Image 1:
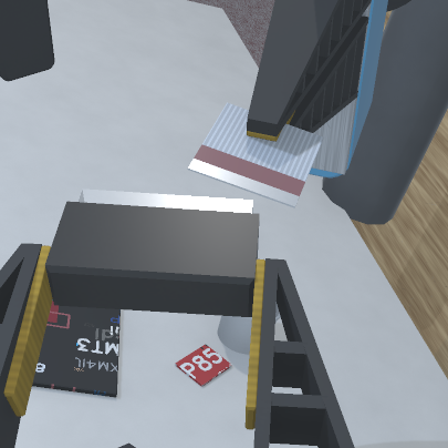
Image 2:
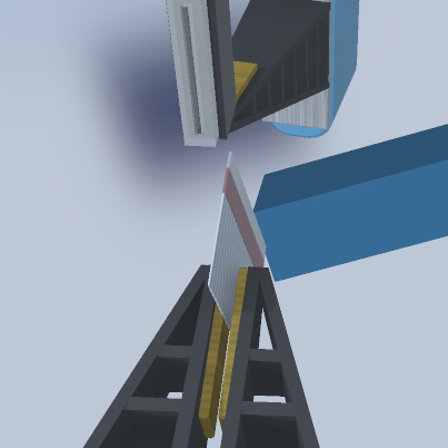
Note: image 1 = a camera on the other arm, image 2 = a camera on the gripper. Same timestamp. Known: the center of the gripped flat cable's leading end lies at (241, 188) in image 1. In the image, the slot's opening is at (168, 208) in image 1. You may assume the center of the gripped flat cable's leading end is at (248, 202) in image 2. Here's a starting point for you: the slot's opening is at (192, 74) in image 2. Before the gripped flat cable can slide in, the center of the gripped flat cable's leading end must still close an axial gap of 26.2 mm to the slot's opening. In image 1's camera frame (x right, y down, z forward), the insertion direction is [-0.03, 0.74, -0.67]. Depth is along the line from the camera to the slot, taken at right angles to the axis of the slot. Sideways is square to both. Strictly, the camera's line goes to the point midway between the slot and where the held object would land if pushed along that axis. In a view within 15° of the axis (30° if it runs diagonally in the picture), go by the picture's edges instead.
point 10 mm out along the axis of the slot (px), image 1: (175, 177)
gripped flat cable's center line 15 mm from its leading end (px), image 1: (259, 152)
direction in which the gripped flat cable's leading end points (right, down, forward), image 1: [-0.26, 0.71, -0.66]
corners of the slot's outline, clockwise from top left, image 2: (181, 8), (187, 8), (201, 134), (196, 133)
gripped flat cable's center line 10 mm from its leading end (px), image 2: (243, 242)
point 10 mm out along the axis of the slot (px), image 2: (183, 97)
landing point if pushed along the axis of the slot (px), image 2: (263, 134)
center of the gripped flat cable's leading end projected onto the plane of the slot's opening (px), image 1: (233, 265)

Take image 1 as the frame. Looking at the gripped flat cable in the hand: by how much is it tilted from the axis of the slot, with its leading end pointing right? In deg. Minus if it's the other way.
-13

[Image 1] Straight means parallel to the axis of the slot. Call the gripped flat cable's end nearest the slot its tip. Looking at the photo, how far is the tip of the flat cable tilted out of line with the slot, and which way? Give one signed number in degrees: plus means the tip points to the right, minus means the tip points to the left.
-13°

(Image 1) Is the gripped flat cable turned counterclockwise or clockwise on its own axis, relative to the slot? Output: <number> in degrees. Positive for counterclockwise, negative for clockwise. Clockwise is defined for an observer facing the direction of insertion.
10

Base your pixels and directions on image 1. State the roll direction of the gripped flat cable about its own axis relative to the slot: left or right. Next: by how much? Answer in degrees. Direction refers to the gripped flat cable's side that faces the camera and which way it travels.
right, 10 degrees

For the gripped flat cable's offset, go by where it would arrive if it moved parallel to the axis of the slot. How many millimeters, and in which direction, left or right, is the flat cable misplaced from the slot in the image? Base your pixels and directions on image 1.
14.4 mm, right

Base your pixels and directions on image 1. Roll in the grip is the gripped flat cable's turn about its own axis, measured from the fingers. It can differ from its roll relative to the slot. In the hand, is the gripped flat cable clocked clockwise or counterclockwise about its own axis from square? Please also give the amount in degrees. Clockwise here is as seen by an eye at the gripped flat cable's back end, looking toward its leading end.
counterclockwise, 10 degrees

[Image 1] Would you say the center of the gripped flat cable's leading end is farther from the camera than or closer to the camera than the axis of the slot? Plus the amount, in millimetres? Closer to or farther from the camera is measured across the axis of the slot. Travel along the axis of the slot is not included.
farther, 12.2 mm

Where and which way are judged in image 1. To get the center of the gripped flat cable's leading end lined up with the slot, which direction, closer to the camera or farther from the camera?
closer

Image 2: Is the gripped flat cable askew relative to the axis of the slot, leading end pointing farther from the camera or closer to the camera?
closer
